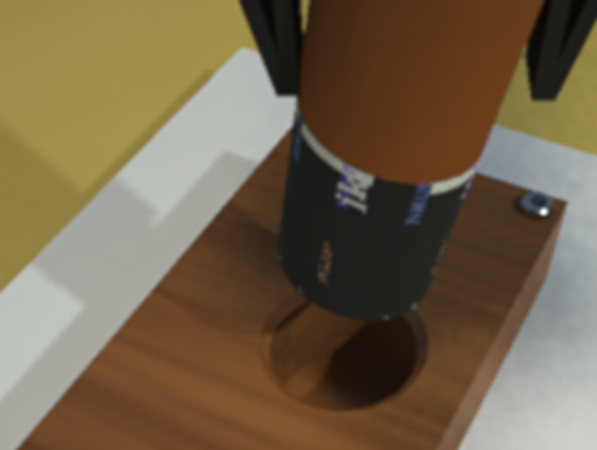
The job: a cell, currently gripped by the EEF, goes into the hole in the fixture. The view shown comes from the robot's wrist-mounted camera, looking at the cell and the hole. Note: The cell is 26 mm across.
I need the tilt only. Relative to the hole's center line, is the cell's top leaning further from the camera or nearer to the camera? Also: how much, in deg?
1° nearer
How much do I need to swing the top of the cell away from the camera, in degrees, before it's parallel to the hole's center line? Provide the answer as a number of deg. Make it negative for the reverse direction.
1
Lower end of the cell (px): [355, 260]
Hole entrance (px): [343, 342]
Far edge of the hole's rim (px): [341, 286]
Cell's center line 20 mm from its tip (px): [383, 153]
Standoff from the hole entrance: 20.2 mm
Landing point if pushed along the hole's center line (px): [358, 344]
